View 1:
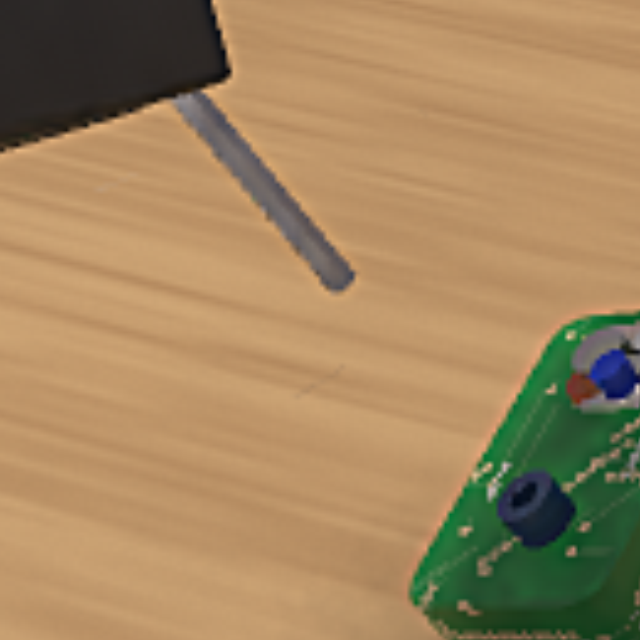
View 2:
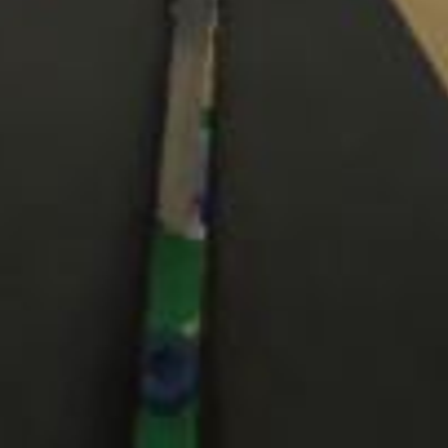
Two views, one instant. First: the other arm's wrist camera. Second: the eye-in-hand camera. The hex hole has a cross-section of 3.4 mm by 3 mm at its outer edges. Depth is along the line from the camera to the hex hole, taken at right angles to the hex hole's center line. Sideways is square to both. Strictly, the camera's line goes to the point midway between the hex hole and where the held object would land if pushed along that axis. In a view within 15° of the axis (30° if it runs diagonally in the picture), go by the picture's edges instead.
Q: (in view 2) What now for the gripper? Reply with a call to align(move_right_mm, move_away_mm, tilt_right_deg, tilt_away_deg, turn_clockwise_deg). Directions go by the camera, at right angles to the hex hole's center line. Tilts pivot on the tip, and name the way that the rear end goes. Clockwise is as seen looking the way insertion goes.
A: align(0.2, -0.4, -1, 0, 11)
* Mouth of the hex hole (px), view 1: [523, 494]
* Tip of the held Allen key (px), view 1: [343, 283]
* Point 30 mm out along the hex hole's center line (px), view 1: [354, 298]
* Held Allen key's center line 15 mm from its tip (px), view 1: [251, 173]
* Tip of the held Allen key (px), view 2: [172, 209]
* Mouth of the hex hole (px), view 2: [165, 363]
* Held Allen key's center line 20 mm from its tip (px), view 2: [185, 92]
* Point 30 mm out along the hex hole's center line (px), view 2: [173, 223]
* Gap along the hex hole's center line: 31.7 mm
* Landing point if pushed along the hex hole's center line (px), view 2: [163, 359]
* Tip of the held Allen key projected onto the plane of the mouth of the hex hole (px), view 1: [523, 492]
